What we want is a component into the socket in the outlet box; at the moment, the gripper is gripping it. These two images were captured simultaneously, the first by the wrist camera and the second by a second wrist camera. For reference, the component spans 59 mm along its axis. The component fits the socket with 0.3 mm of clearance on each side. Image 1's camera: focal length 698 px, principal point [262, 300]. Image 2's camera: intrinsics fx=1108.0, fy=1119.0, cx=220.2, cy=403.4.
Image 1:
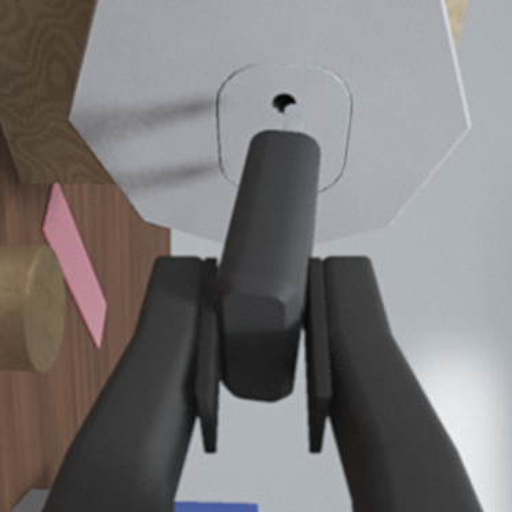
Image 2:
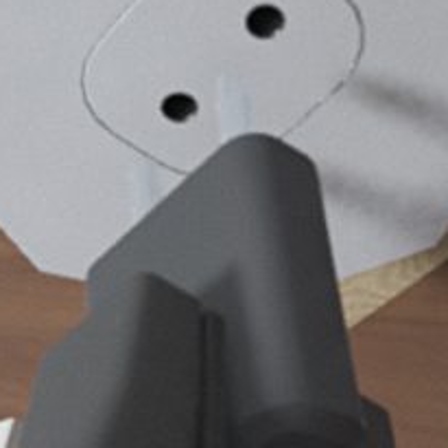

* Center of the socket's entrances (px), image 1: [282, 136]
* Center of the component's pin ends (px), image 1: [293, 146]
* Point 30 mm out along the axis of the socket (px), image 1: [281, 224]
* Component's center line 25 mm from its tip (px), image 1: [279, 221]
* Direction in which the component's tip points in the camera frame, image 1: [0.14, -0.76, 0.63]
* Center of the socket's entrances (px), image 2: [220, 66]
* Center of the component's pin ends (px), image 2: [185, 125]
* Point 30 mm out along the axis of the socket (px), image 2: [224, 212]
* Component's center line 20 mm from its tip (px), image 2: [197, 236]
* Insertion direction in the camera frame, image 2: [-0.02, -0.80, 0.60]
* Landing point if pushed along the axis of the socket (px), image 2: [185, 80]
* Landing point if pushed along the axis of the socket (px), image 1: [293, 119]
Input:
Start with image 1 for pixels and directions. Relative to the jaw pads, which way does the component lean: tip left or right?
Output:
Right
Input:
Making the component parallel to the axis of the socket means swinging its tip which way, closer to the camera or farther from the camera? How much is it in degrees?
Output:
1 degree closer
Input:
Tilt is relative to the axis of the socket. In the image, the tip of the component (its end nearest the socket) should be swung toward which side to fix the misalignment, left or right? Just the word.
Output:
left
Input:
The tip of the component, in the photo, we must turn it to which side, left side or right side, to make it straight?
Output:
left
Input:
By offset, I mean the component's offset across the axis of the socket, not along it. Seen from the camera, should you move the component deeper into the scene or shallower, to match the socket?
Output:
Deeper
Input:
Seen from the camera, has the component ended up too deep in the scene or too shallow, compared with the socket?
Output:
Too shallow
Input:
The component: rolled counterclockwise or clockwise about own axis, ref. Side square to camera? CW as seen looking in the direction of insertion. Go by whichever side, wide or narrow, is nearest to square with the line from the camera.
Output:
Counterclockwise
